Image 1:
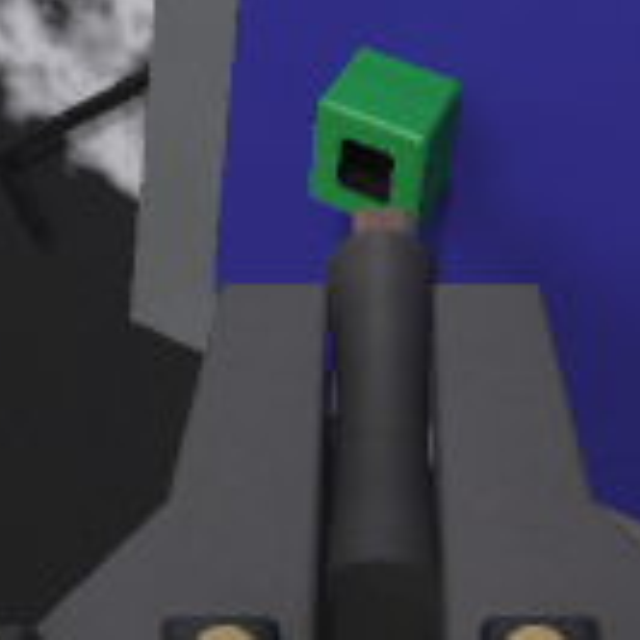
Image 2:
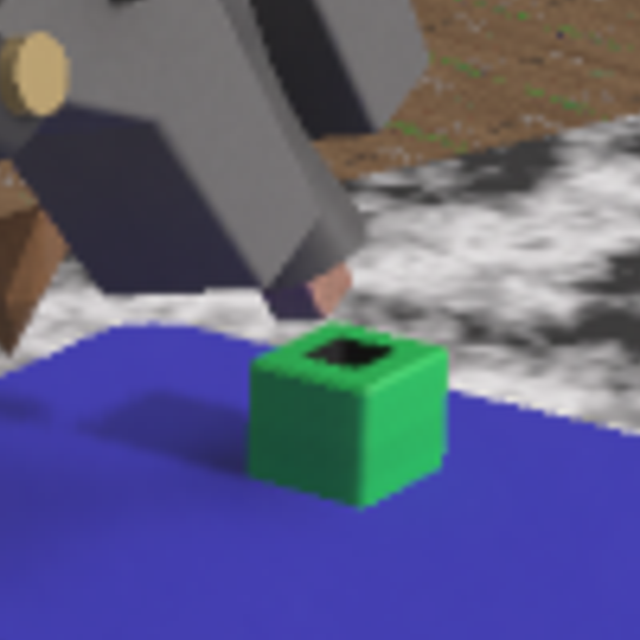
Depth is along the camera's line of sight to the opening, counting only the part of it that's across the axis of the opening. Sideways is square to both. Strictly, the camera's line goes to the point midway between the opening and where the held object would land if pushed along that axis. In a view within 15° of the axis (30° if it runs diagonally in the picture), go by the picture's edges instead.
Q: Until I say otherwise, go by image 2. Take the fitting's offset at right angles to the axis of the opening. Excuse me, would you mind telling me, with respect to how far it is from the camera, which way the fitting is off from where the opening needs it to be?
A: Too near the camera

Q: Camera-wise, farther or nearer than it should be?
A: Nearer

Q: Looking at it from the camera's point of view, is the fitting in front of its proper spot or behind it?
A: front

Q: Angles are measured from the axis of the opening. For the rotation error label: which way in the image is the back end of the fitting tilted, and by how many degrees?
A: Left, 23°

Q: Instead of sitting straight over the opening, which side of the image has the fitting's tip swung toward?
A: Right

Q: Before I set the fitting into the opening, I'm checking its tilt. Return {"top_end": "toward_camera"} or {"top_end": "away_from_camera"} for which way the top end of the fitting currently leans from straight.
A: {"top_end": "toward_camera"}

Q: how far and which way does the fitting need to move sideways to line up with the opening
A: 2 mm right

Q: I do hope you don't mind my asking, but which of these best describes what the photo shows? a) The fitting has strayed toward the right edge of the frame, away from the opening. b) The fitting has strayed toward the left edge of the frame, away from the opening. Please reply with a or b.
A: b
